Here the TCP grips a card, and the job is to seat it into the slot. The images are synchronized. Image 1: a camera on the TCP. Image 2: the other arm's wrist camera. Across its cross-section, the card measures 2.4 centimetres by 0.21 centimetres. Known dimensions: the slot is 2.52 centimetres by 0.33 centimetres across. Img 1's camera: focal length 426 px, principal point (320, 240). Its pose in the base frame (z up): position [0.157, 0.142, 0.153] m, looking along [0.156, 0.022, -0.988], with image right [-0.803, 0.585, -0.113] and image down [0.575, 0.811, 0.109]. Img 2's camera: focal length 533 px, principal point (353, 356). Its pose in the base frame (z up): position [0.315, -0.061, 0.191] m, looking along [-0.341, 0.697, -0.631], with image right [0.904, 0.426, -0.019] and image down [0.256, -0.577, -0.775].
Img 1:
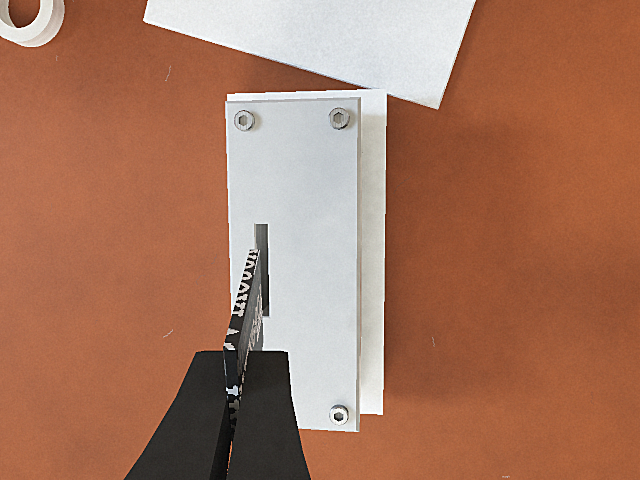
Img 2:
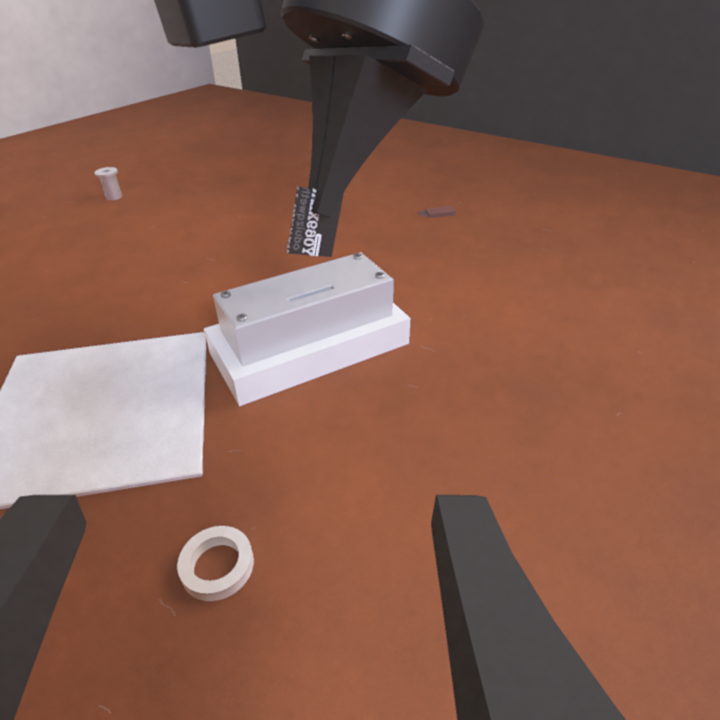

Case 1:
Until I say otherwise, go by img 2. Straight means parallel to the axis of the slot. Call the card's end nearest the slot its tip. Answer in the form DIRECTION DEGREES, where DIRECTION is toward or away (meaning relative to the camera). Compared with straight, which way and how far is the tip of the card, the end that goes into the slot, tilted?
toward 15
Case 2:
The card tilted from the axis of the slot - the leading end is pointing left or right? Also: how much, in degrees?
Left, 14°
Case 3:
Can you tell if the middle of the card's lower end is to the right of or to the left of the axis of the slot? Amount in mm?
Right, 0.7 mm
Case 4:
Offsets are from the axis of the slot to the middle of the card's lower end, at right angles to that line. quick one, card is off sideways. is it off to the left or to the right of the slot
to the right
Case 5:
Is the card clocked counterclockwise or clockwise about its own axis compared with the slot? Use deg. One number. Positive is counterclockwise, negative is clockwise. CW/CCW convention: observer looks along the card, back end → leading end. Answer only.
-2
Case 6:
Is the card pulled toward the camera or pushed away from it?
pushed
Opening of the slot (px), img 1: (262, 271)
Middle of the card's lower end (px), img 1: (257, 297)
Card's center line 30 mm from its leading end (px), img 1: (237, 401)
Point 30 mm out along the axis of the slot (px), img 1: (225, 298)
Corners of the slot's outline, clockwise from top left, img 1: (255, 224), (267, 224), (269, 316), (257, 316)
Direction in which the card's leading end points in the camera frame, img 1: [-0.03, -0.42, 0.91]
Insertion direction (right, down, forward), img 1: [0.11, -0.11, 0.99]
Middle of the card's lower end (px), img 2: (309, 255)
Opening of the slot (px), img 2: (311, 293)
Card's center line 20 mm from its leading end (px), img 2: (316, 215)
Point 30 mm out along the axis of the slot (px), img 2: (307, 240)
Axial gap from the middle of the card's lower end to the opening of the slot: 19.8 mm
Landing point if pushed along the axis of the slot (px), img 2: (312, 288)
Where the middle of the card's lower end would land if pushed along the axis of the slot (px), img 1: (276, 279)
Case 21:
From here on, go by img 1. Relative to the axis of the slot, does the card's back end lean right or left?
Right
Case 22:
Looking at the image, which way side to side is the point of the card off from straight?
Left
